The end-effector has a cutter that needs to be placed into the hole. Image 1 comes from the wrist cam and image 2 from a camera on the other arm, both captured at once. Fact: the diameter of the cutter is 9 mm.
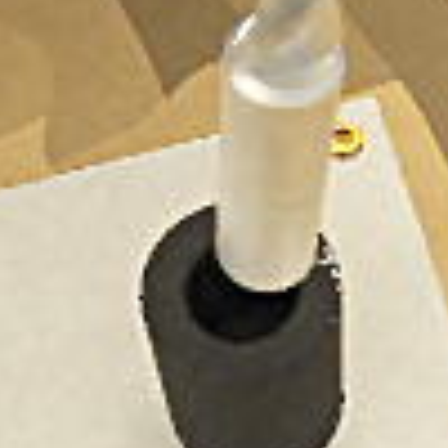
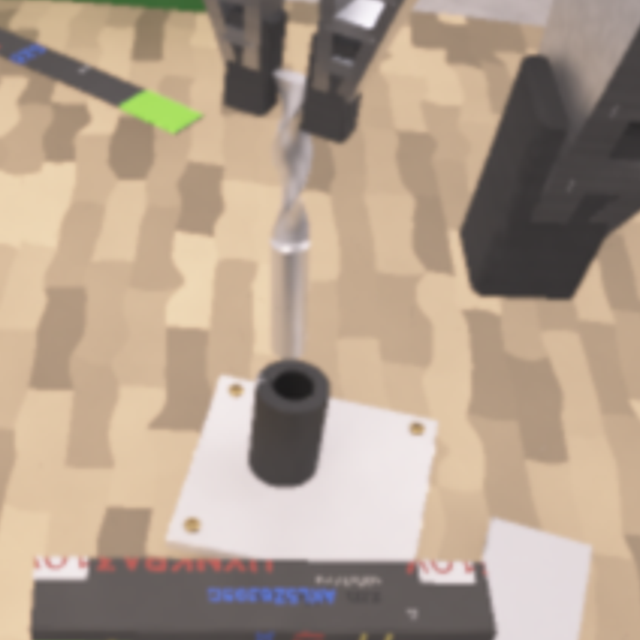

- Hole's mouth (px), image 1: [241, 287]
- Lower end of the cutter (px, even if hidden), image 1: [265, 249]
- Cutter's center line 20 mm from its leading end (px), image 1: [276, 142]
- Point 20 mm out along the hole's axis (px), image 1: [227, 191]
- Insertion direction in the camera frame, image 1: [-0.05, 0.44, 0.90]
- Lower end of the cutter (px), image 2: [288, 349]
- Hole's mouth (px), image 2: [293, 384]
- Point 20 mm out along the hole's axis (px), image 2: [301, 326]
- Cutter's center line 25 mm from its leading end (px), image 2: [289, 269]
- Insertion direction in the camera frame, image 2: [-0.03, 0.58, 0.81]
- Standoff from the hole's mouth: 10 mm
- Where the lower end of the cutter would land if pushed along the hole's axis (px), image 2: [284, 378]
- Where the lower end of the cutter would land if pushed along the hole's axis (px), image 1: [270, 294]

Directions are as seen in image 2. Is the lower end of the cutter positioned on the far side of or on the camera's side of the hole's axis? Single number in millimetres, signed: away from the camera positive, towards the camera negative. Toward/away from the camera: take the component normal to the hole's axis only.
2

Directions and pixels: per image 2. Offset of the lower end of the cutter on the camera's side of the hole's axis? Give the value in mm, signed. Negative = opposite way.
-2

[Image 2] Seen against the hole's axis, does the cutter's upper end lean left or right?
Left

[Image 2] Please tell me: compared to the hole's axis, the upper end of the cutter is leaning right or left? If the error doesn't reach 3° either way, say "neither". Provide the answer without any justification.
Left

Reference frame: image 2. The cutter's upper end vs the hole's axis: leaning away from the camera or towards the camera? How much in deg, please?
2° away

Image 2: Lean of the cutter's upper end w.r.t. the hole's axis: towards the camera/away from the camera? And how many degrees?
2° away

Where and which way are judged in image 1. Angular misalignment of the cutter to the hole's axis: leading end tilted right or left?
Left

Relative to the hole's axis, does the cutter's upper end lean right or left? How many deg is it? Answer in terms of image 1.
5° right
